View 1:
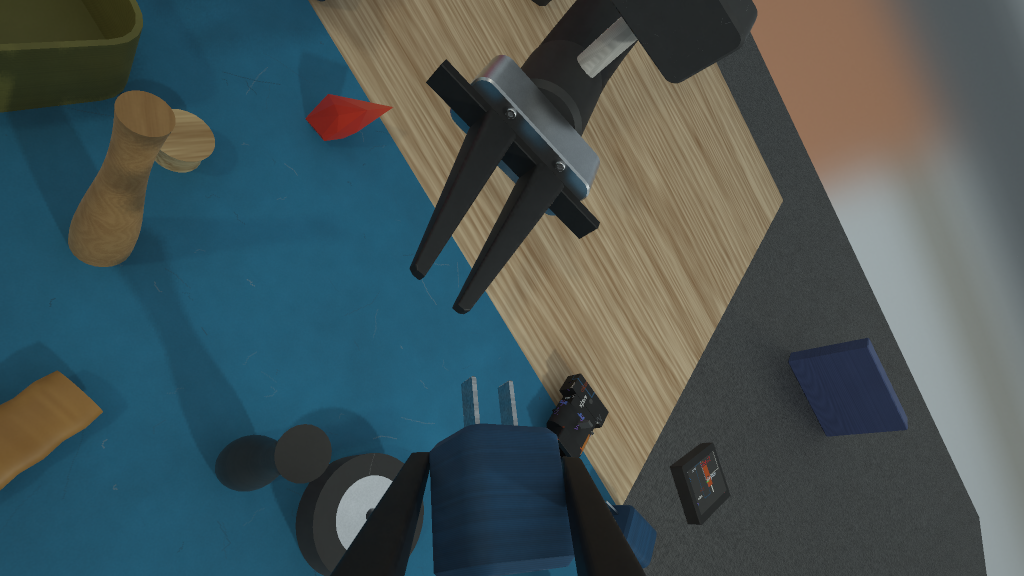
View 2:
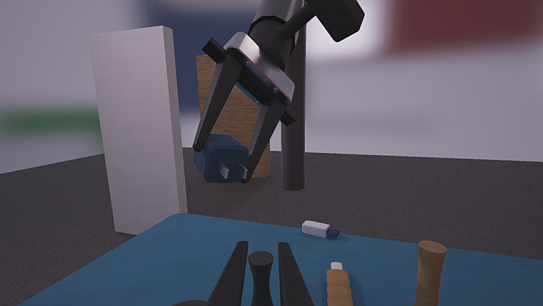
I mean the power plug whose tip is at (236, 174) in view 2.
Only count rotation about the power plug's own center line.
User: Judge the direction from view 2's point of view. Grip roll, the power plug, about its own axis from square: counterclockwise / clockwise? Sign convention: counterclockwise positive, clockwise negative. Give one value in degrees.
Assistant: 31.3
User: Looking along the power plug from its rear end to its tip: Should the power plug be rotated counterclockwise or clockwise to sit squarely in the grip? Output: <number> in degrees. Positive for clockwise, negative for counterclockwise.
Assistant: -31.3
